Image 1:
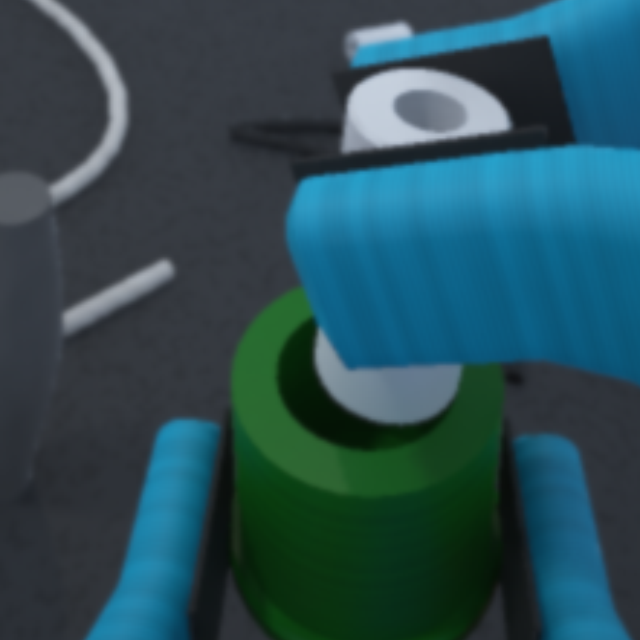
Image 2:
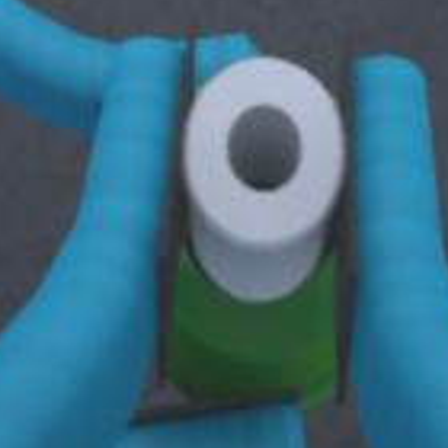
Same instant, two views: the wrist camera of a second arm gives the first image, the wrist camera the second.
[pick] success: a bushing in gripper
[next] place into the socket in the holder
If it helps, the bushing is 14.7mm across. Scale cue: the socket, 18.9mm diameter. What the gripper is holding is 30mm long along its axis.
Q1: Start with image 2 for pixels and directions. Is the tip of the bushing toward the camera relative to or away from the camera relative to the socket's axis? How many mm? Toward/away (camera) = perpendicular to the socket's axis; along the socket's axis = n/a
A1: 2.1 mm toward

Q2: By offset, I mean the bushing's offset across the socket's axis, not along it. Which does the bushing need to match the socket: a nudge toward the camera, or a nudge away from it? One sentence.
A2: It needs a nudge away from the camera.

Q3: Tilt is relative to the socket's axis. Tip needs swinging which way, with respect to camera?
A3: Toward the camera.

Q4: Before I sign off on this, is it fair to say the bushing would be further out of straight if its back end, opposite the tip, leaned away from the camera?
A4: No
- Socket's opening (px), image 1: (366,370)
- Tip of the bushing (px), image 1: (387,360)
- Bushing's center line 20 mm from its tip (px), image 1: (414,202)
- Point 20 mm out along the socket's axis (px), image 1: (369,212)
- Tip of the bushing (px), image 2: (258,216)
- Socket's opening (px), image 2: (259,199)
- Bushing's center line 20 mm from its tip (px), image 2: (261,174)
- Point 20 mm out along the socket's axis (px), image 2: (263,131)
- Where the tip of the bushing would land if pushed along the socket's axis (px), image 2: (257,221)
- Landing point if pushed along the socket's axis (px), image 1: (387,374)

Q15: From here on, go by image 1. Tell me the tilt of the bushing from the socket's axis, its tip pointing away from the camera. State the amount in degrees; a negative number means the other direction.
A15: +1
